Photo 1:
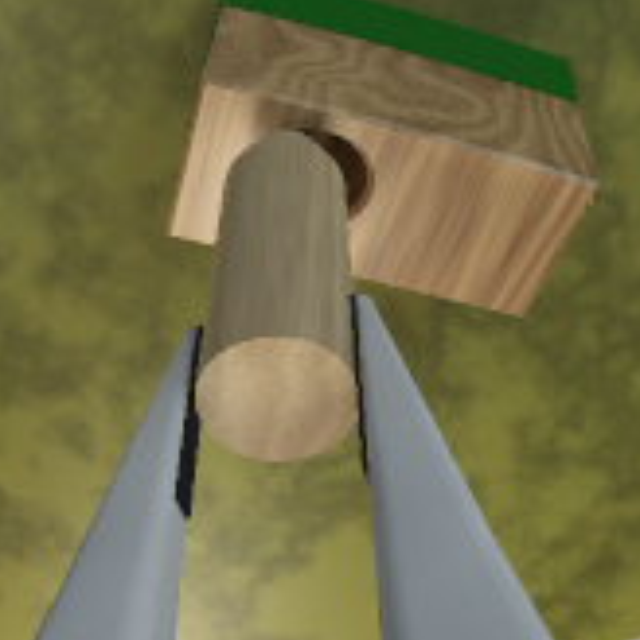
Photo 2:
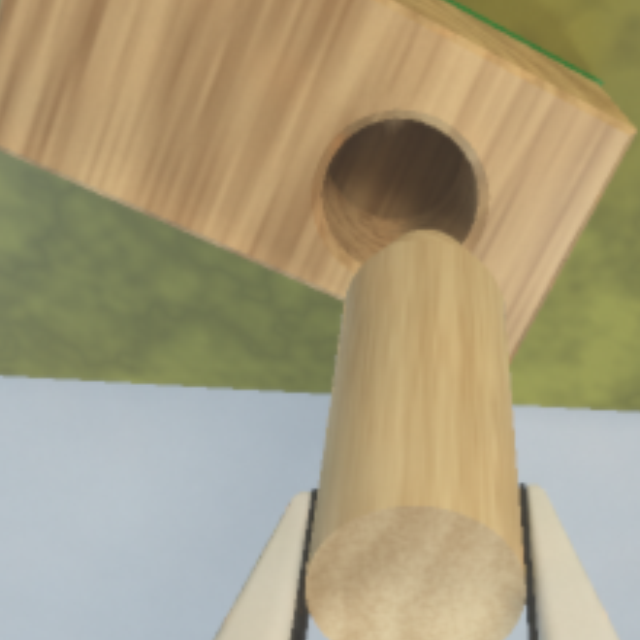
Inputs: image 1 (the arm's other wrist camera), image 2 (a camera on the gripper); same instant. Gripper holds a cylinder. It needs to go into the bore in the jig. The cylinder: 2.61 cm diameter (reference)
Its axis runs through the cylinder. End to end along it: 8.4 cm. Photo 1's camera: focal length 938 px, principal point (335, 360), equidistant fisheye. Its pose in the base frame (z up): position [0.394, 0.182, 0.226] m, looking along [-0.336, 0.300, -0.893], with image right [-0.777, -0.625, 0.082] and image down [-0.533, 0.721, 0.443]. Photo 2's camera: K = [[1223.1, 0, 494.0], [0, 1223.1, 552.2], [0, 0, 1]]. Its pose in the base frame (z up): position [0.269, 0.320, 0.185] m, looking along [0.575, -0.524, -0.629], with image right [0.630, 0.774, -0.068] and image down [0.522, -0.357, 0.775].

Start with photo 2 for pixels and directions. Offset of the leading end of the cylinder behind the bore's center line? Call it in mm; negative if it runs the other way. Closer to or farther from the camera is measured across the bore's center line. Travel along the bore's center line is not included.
11.0

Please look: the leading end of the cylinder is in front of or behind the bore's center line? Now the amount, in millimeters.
11.0 mm behind

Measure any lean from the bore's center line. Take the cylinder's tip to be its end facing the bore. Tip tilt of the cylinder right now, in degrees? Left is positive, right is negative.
-5°

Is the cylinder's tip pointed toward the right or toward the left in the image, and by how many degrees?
Toward the right, 5°

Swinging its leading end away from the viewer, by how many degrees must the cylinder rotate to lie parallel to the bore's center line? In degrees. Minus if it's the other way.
6

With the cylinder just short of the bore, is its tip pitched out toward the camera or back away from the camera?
Out toward the camera
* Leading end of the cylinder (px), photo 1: (285, 159)
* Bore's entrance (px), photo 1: (311, 180)
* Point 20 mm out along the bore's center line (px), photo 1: (308, 232)
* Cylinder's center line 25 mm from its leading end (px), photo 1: (283, 213)
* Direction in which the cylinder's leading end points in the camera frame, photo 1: [-0.03, -0.63, 0.78]
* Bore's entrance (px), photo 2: (401, 202)
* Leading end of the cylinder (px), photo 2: (426, 271)
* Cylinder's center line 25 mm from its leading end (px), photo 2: (423, 344)
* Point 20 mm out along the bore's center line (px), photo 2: (406, 238)
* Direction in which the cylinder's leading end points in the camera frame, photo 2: [-0.03, -0.63, 0.78]
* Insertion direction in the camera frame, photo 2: [-0.10, -0.53, 0.84]
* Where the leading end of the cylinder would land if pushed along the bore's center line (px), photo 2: (424, 262)
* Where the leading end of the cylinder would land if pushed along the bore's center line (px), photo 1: (286, 146)

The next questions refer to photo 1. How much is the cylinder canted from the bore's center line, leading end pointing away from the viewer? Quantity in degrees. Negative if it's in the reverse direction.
8
